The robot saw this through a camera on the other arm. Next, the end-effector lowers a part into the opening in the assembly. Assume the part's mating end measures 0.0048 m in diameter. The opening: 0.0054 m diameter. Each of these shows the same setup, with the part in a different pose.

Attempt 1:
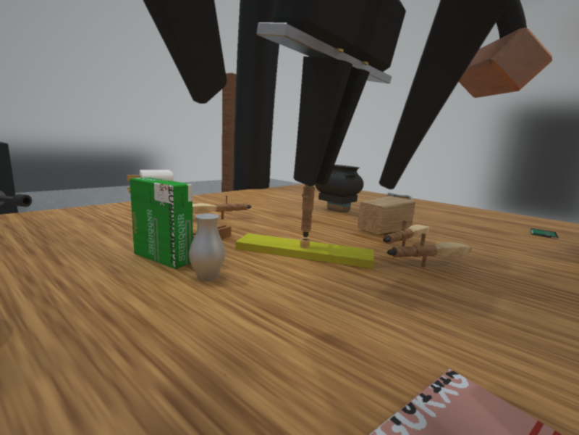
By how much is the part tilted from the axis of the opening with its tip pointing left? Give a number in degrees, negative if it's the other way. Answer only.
0.0
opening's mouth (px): (305, 239)
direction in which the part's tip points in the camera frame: [-0.06, 0.97, 0.23]

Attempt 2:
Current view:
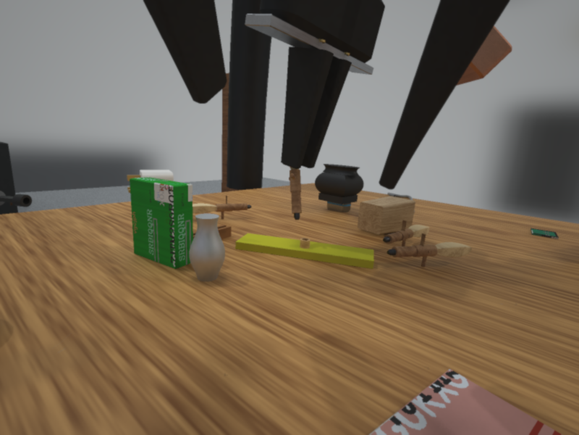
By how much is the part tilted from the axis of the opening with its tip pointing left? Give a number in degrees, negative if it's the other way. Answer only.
-6.7
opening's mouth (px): (305, 239)
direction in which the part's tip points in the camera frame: [0.04, 0.99, -0.12]

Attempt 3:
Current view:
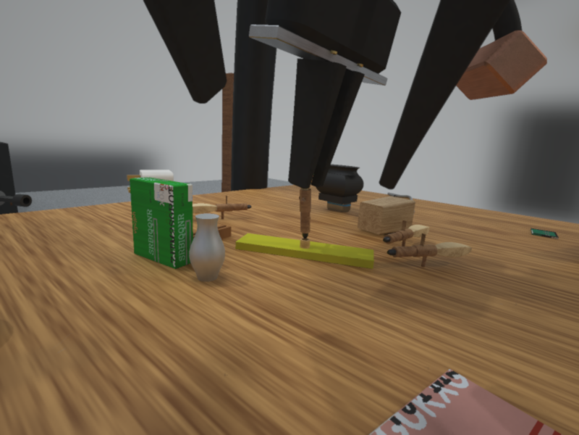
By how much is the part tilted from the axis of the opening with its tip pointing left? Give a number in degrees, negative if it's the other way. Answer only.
-3.6
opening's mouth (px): (305, 239)
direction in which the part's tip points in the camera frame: [0.01, 0.95, 0.32]

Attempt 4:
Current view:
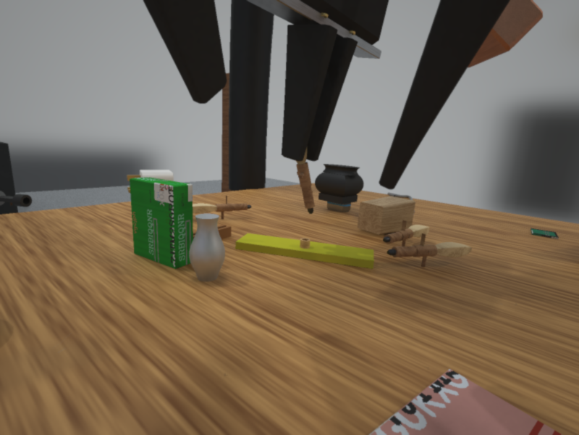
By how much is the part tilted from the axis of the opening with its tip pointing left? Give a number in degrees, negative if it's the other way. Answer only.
-14.2
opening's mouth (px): (305, 239)
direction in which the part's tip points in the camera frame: [0.20, 0.93, 0.31]

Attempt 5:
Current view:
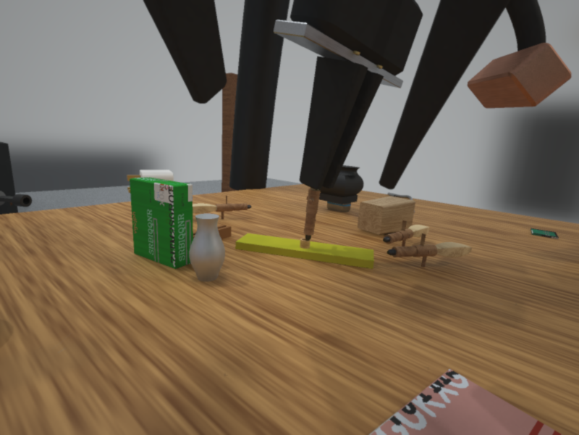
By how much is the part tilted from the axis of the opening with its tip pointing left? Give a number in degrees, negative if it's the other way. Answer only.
3.1
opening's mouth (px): (305, 239)
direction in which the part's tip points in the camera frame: [-0.11, 0.96, 0.25]

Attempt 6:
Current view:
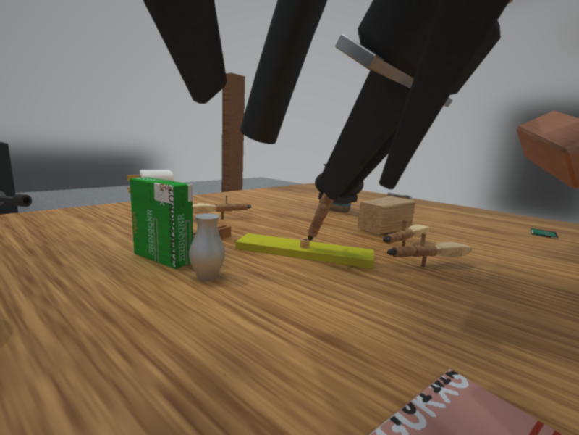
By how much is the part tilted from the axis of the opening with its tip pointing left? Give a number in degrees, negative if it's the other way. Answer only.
17.3
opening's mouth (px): (305, 239)
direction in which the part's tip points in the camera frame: [-0.33, 0.84, 0.42]

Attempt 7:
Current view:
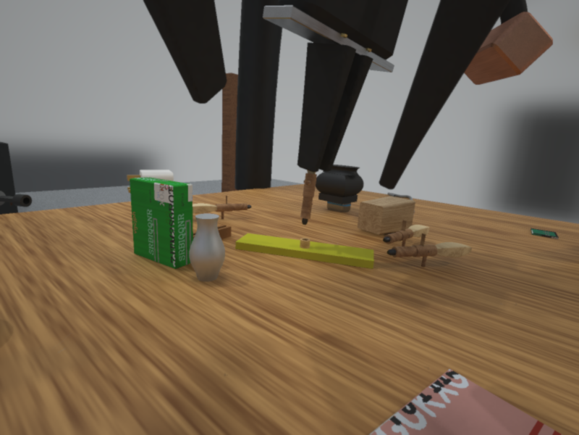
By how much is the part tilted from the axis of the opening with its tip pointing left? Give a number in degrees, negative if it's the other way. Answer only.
3.7
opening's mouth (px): (305, 239)
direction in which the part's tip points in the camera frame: [-0.13, 0.98, 0.14]
